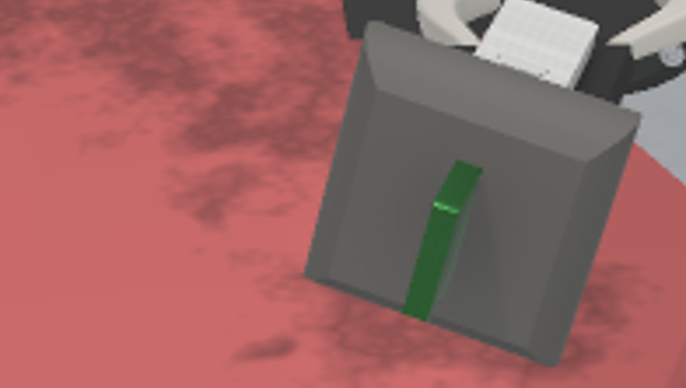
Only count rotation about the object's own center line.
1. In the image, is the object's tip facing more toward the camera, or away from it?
toward

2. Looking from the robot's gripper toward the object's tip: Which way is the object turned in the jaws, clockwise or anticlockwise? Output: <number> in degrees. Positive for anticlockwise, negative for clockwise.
21
